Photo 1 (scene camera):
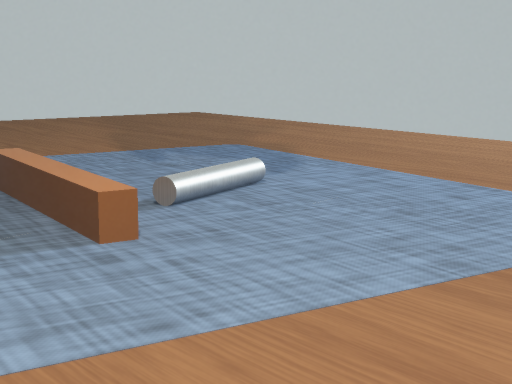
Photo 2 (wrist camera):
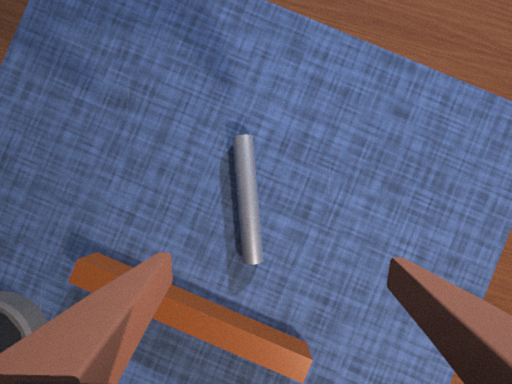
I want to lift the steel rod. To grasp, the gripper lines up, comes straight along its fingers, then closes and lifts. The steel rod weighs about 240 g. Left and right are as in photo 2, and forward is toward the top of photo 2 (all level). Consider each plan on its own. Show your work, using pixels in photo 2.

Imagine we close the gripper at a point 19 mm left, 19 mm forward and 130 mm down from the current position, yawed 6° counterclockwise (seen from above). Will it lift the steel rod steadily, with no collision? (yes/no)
Open fingertips: (197, 213) and (295, 205)
Their height above the table: 6 mm
Way in: clear.
The fingers overlap it by 15 mm from their tips.
Width at the pads: 18 mm
Once gripped, the pads press on it head-on.
Weight: about 240 g
Center of mass: (247, 199)
The pads can hold that.
Answer: yes

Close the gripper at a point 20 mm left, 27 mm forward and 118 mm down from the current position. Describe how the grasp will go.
Open fingertips: (193, 199) and (297, 201)
Their height above the table: 18 mm
Way in: clear.
The fingers overlap it by 2 mm from their tips.
They meet a corner or a slope.
That's too steep for friction to hold.
Answer: It slips out as the fingers close.

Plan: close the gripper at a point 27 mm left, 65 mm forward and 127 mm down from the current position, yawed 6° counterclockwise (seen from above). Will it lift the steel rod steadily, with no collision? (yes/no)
Open fingertips: (187, 163) and (286, 154)
Their height above the table: 9 mm
Way in: clear.
The fingers overlap it by 12 mm from their tips.
Width at the pads: 19 mm
Once gripped, the pads press on it head-on.
Weight: about 240 g
Center of mass: (247, 199)
The pads can hold that.
Answer: yes

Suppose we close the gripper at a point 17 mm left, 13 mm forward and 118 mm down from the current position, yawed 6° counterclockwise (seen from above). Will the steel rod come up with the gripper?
Open fingertips: (196, 221) and (300, 213)
Their height above the table: 18 mm
Way in: clear.
The fingers overlap it by 3 mm from their tips.
They meet a corner or a slope.
That's too steep for friction to hold.
Answer: No

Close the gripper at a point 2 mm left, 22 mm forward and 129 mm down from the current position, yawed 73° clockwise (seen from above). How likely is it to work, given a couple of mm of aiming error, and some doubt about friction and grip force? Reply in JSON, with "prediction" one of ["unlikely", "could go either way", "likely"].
Open fingertips: (251, 158) and (277, 254)
Their height above the table: 7 mm
Way in: a finger hits the steel rod at (241, 159).
Answer: {"prediction": "unlikely"}
